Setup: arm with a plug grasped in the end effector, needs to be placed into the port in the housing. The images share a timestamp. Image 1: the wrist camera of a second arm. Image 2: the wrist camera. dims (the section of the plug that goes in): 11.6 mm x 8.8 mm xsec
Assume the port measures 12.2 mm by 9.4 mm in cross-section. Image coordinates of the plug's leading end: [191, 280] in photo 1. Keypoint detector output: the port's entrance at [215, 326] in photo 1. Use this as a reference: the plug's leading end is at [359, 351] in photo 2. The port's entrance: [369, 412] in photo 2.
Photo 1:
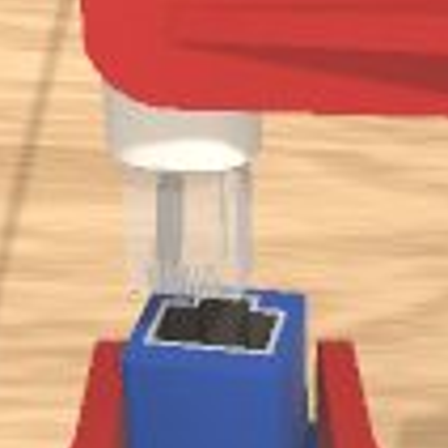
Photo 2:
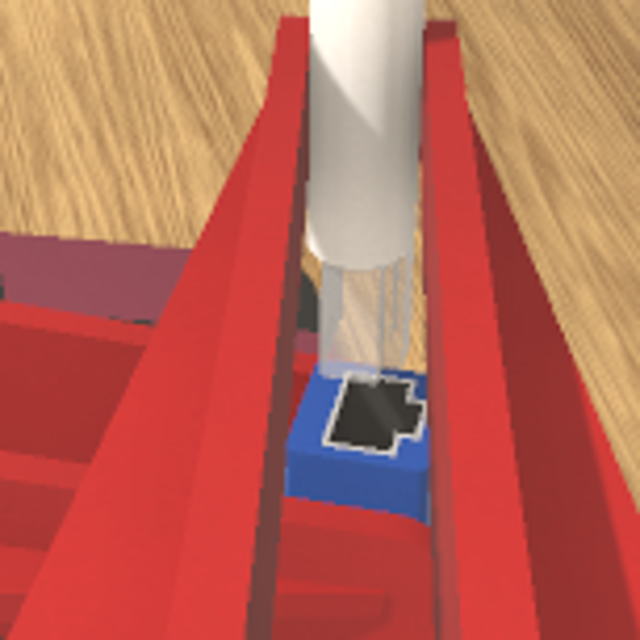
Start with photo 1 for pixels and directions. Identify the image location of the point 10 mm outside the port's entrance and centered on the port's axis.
[212, 243]

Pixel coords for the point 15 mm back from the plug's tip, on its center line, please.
[184, 148]

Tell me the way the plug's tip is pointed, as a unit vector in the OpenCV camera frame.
[0.03, 0.90, 0.43]

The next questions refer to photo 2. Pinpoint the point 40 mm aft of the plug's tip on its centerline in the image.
[367, 30]

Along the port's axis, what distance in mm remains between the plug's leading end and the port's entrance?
6.4 mm

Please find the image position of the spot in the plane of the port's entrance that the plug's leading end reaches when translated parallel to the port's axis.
[357, 399]

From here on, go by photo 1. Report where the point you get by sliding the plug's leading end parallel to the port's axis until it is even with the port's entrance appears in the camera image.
[193, 334]

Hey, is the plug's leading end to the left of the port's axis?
yes

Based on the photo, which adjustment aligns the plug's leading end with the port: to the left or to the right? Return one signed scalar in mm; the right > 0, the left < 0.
+2.3

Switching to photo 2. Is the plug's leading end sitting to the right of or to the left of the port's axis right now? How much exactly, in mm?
left, 1.4 mm
